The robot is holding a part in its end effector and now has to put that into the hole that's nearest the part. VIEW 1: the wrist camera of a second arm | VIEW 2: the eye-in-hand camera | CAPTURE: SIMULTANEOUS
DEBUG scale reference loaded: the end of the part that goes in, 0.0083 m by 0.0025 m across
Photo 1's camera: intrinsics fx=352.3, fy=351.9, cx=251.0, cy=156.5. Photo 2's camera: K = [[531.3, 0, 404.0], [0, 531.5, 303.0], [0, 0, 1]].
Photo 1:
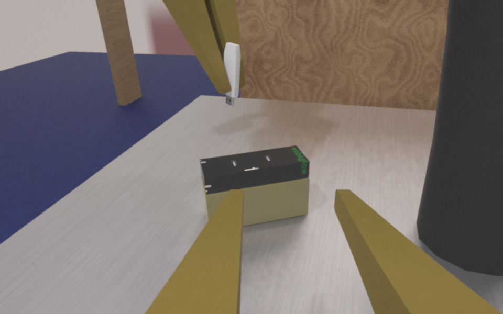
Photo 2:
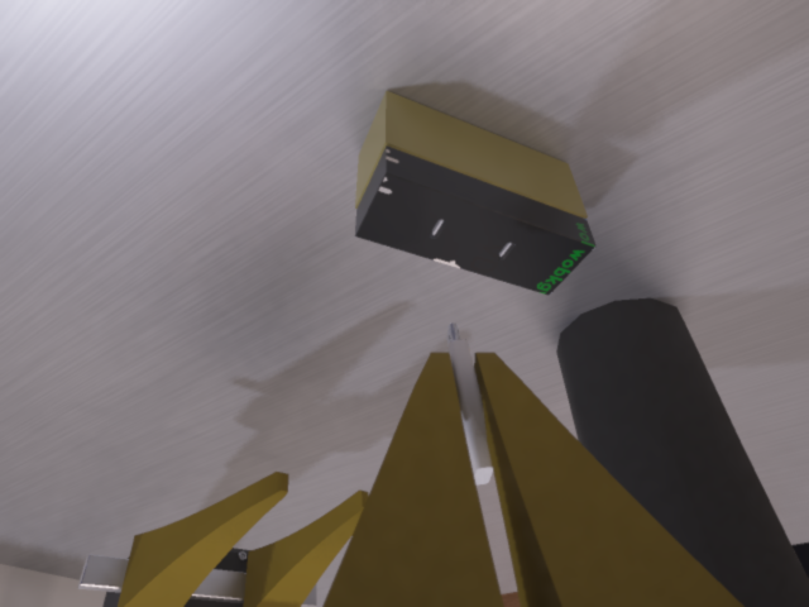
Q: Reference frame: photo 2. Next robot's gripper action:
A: Swing the part's back end 6° to the left and 3° toward the viewer, pivoting on its leading end. Twist it 23° clockwise, as seen from its back end. Shift the part 1.4 mm to the left and 2.3 mm away from the viewer. Then slide it straight in.
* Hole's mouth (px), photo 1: (234, 162)
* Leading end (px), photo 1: (229, 104)
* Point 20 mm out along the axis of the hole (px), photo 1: (232, 138)
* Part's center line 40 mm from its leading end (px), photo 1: (232, 44)
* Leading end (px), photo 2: (451, 331)
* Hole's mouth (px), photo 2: (438, 229)
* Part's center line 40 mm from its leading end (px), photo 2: (482, 474)
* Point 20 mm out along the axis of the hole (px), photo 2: (441, 272)
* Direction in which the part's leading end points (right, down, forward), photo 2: [-0.12, -0.78, 0.61]
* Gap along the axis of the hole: 44.6 mm
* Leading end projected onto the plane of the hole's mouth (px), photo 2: (441, 223)
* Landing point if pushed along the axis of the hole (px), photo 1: (233, 161)
